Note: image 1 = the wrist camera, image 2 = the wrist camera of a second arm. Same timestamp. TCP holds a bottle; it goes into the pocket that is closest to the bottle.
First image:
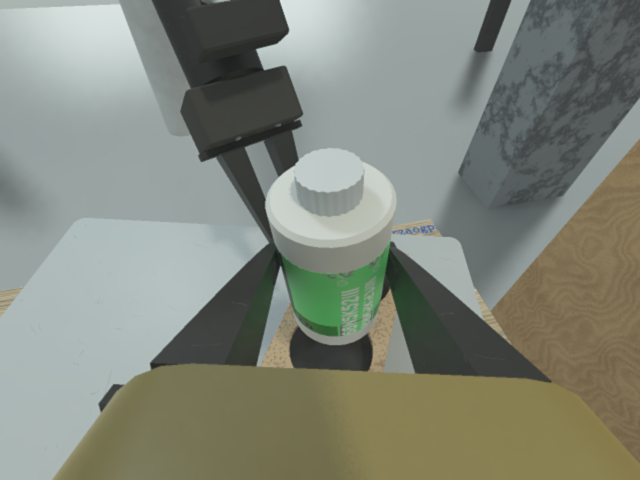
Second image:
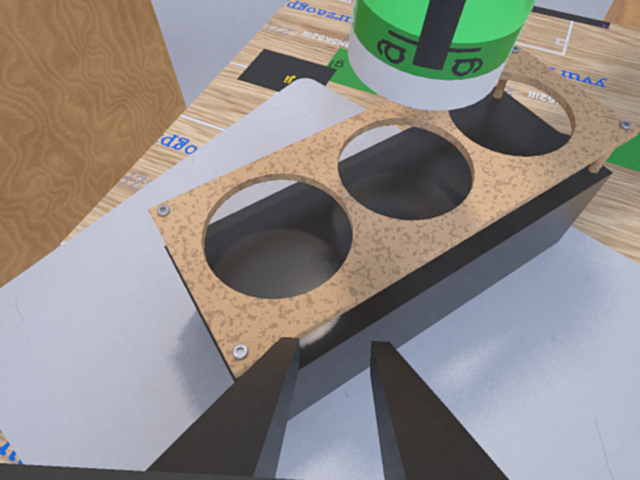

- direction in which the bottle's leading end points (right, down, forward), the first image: [0.06, 0.64, 0.76]
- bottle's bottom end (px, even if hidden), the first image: [335, 304]
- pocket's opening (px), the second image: [405, 165]
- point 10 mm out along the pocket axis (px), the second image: [408, 149]
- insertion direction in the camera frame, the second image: [0.00, 0.56, 0.83]
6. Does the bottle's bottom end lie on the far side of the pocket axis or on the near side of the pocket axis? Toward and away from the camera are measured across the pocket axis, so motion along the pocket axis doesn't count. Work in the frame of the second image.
near side
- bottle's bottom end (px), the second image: [421, 61]
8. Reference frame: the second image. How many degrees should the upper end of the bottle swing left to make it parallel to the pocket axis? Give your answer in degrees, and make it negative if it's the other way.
4.4
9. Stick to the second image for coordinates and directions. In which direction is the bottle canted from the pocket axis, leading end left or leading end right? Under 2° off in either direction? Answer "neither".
left
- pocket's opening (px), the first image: [331, 346]
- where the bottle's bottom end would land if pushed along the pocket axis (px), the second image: [400, 169]
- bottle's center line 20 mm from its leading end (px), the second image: [437, 6]
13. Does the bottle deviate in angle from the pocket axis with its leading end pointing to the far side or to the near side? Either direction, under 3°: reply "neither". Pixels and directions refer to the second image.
neither
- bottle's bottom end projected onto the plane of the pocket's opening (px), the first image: [331, 342]
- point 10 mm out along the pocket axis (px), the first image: [331, 341]
